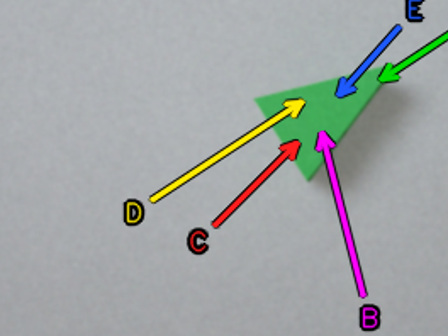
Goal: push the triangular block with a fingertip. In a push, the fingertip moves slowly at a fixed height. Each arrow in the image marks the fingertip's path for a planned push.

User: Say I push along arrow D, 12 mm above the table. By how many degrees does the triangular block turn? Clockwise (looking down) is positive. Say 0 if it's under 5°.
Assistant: 36
